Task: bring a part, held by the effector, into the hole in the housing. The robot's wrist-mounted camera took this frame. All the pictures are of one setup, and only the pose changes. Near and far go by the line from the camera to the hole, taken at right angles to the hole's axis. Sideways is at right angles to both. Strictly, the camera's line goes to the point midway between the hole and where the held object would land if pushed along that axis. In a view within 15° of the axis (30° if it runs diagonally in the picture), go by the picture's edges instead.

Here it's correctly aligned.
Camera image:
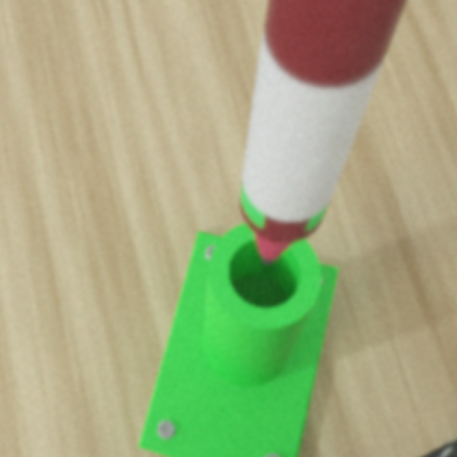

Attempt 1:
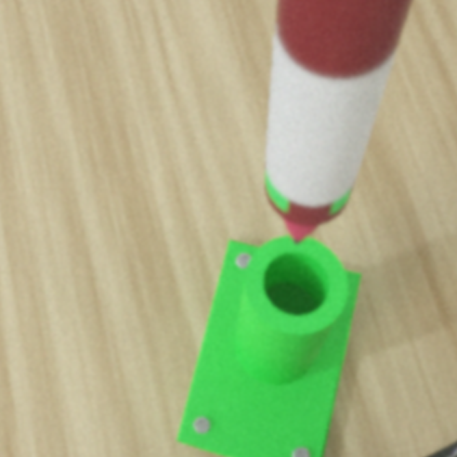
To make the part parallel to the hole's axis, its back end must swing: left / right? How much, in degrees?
Right, 1°
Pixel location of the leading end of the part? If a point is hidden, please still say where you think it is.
(296, 241)
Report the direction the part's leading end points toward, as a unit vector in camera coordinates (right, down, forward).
[0.15, 0.39, 0.91]

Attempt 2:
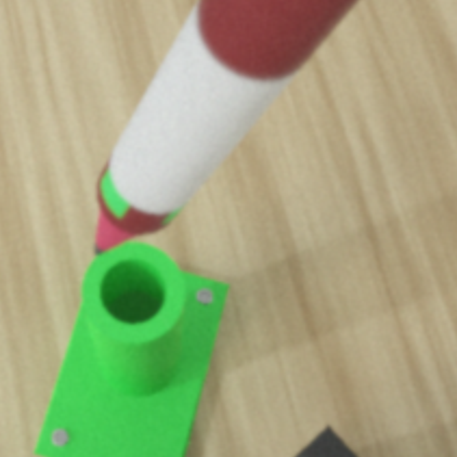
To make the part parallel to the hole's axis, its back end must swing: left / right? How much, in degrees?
Left, 14°
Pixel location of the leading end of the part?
(97, 252)
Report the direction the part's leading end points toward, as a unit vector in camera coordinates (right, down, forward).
[-0.17, 0.41, 0.89]
